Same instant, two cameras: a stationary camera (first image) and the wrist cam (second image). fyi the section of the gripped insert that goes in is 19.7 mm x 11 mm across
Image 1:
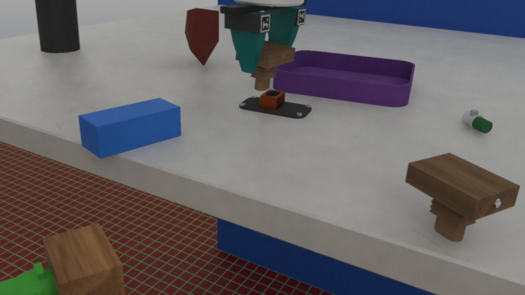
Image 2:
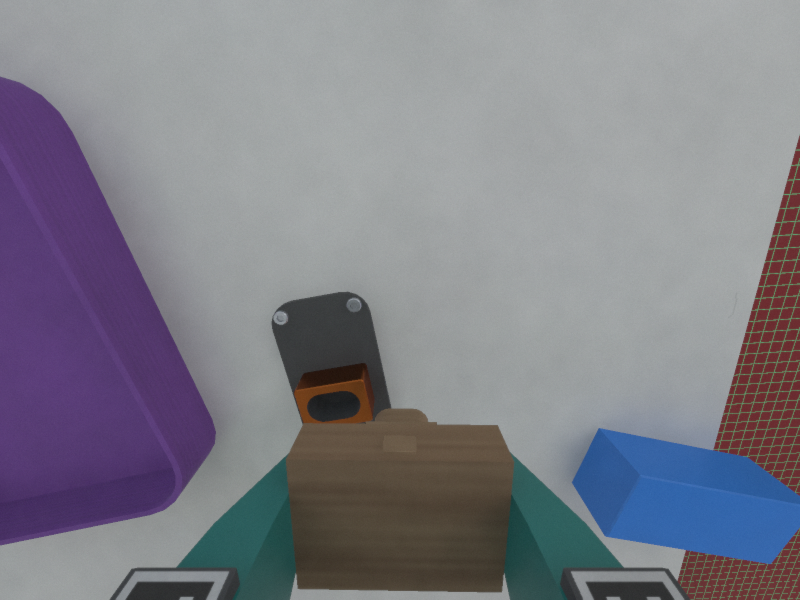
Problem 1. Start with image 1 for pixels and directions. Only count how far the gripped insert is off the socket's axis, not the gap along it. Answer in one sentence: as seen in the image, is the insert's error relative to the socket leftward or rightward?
Its error is leftward.
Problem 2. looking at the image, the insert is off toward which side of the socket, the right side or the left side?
the left side
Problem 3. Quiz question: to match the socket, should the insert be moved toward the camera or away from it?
Away from it
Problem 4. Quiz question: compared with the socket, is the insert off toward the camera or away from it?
Toward it
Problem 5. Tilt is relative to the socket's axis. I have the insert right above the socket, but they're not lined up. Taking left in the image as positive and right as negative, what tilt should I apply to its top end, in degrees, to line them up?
5°
